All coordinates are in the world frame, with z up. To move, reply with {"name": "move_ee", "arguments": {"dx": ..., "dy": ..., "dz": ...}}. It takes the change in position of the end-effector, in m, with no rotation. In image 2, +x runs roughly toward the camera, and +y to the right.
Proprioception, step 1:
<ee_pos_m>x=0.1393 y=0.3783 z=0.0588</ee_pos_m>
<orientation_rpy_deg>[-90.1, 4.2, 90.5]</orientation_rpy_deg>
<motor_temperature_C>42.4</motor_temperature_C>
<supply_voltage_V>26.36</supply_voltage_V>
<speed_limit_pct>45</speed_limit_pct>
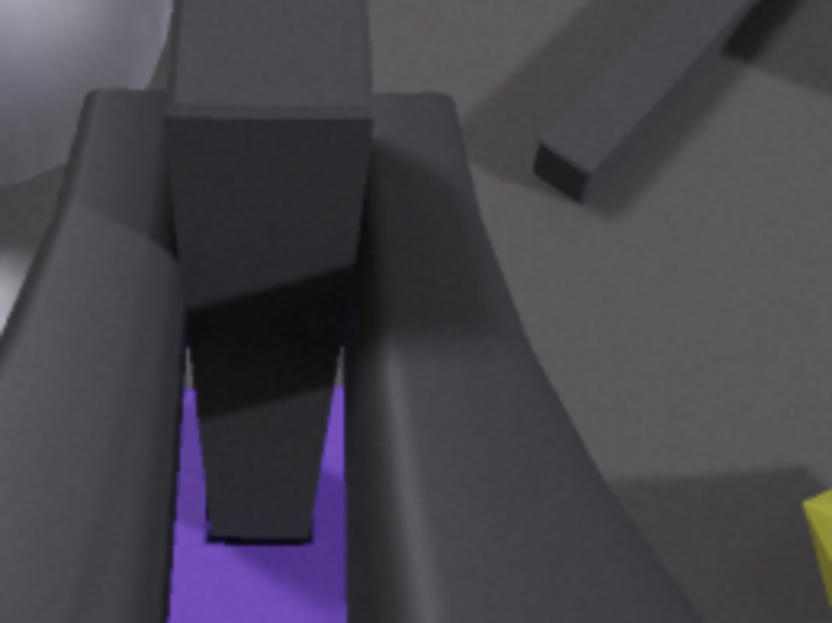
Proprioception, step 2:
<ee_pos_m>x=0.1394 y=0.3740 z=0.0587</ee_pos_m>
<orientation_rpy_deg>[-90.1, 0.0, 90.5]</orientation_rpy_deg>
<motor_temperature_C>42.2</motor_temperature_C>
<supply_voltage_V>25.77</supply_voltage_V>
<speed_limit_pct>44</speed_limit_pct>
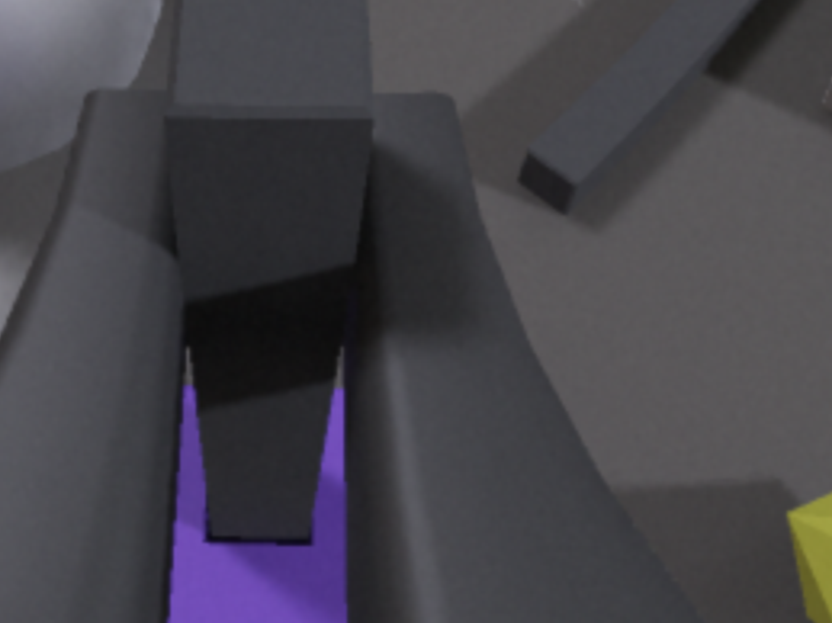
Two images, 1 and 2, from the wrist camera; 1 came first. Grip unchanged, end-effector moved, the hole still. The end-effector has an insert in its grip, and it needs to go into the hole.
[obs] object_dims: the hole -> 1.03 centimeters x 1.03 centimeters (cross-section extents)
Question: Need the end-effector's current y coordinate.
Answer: 0.3740 m

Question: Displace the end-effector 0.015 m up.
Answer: {"name": "move_ee", "arguments": {"dx": 0.0000, "dy": 0.0000, "dz": 0.0150}}

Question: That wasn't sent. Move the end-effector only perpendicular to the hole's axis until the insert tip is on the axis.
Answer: {"name": "move_ee", "arguments": {"dx": 0.0000, "dy": -0.0002, "dz": 0.0000}}
